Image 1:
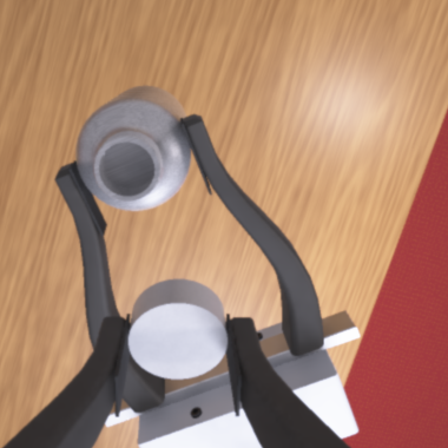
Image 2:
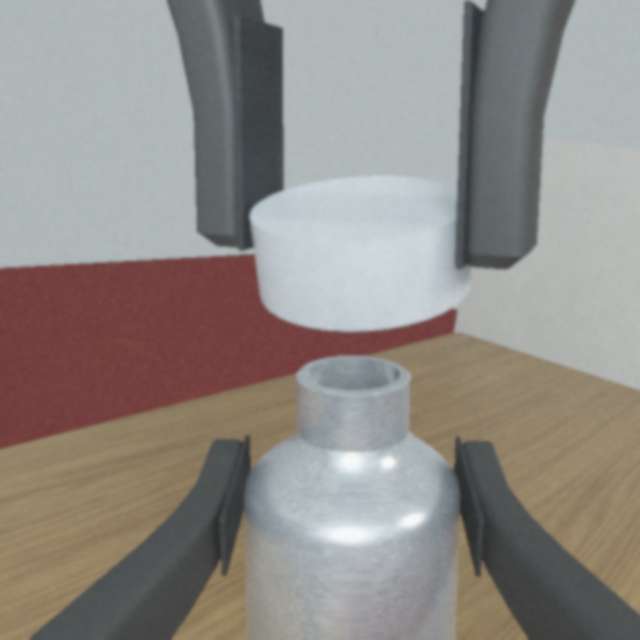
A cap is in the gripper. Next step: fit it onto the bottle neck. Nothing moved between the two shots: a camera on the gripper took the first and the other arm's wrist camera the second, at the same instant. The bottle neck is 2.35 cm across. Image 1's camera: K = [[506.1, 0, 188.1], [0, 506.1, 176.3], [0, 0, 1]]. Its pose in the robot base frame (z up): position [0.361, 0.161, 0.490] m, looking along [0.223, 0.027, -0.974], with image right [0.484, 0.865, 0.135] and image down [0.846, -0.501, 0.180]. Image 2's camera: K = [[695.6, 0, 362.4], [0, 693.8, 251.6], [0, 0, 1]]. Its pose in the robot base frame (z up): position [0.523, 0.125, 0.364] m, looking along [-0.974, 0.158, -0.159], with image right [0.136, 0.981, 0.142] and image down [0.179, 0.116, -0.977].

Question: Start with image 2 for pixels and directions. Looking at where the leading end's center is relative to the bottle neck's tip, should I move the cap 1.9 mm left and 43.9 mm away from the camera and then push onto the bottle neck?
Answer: No. Swing the cap's back end 4.4° right and 11.0° away from the camera, pivoting on its leading end. Then make that move, and guide it straight on.
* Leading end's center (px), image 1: [178, 316]
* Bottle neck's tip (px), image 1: [126, 169]
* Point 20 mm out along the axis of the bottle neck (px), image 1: [120, 183]
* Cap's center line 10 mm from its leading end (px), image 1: [178, 339]
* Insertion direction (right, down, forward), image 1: [-0.02, -0.23, 0.97]
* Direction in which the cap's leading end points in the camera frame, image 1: [-0.01, -0.43, 0.90]
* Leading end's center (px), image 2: [365, 284]
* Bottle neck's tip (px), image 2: [353, 373]
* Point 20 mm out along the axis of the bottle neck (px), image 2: [354, 278]
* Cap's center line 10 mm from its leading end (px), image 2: [361, 214]
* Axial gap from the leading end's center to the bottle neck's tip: 28.4 mm
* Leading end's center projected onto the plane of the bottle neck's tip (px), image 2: [363, 476]
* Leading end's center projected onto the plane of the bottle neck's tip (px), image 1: [178, 277]
